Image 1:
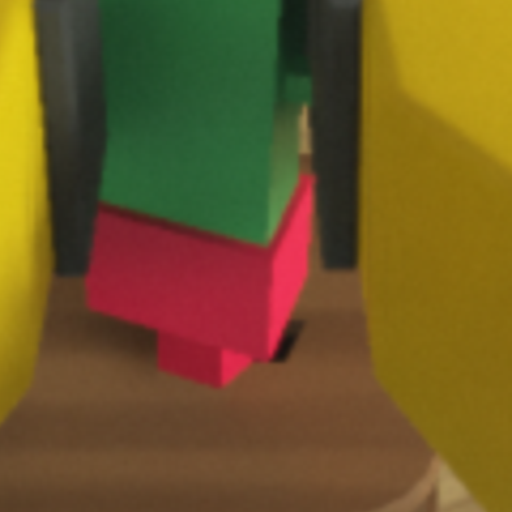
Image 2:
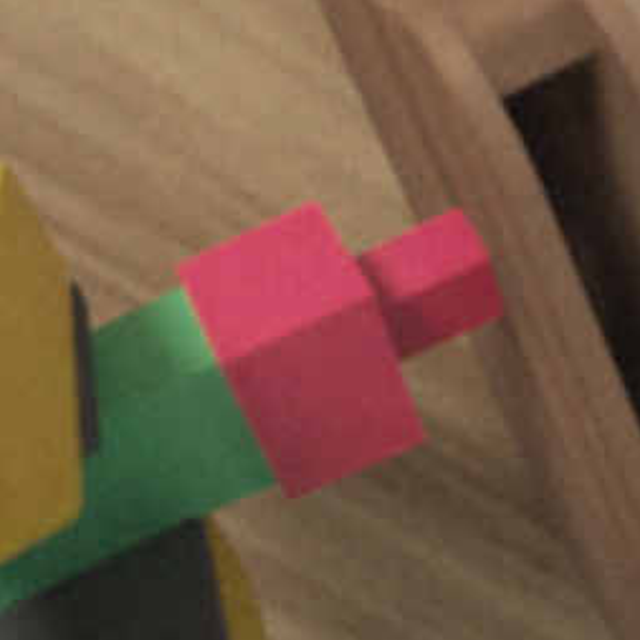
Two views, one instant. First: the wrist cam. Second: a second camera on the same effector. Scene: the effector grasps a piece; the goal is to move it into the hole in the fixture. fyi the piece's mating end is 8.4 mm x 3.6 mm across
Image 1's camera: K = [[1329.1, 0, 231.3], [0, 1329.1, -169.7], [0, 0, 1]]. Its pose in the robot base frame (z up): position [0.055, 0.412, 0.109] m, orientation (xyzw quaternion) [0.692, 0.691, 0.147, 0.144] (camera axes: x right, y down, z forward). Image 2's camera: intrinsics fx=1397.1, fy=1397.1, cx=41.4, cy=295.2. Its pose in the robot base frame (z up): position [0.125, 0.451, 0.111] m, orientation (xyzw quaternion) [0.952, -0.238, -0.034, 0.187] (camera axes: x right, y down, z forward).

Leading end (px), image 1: [196, 363]
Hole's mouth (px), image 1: [248, 340]
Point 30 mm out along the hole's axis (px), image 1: [250, 29]
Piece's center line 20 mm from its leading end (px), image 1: [201, 166]
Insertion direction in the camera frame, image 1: [0.00, 0.92, 0.40]
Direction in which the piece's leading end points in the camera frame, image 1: [-0.03, 0.90, 0.43]
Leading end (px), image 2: [485, 268]
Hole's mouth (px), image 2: [453, 195]
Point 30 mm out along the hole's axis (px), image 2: [40, 396]
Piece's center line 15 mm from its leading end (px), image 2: [269, 369]
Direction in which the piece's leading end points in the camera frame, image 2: [0.90, -0.43, -0.11]
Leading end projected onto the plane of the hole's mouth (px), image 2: [491, 265]
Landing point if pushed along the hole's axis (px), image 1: [197, 367]

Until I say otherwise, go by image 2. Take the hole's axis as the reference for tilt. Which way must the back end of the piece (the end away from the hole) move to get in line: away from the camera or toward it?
Away from the camera

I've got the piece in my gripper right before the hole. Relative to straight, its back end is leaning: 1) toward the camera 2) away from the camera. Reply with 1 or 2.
1

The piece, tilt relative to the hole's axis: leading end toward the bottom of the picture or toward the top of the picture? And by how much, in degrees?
Down, 1 degree

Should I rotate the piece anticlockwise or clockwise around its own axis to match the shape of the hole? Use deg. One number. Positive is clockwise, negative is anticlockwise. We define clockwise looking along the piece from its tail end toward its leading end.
-20
